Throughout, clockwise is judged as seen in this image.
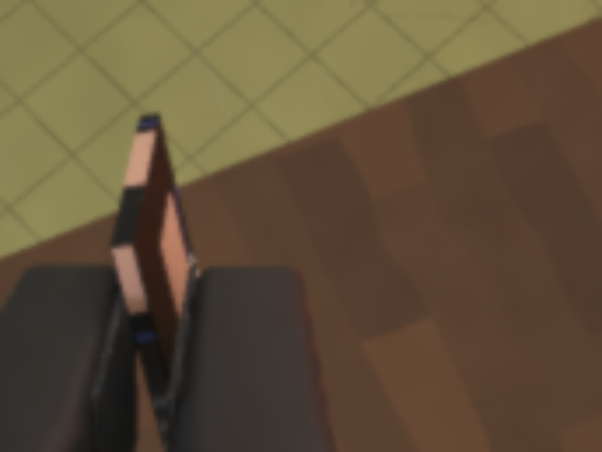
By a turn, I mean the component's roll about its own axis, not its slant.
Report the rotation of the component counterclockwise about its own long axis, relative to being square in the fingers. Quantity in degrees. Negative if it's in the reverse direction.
11

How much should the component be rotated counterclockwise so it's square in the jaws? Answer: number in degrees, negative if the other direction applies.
-11
